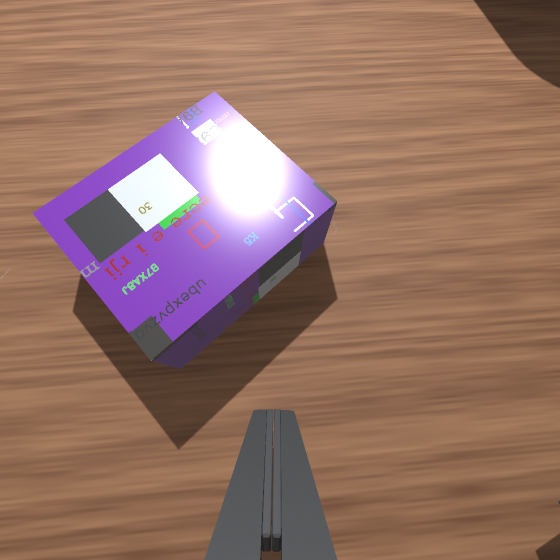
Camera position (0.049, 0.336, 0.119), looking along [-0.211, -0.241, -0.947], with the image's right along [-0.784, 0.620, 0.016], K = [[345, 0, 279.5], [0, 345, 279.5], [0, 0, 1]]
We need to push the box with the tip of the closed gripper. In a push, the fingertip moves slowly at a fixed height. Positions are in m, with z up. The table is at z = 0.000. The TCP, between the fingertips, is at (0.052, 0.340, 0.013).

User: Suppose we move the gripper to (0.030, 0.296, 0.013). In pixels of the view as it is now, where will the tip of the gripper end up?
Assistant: (245, 258)

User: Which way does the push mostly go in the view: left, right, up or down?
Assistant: up

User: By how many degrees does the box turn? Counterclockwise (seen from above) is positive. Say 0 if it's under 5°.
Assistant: 10

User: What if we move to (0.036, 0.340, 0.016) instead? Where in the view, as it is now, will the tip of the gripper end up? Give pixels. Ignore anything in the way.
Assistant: (317, 379)
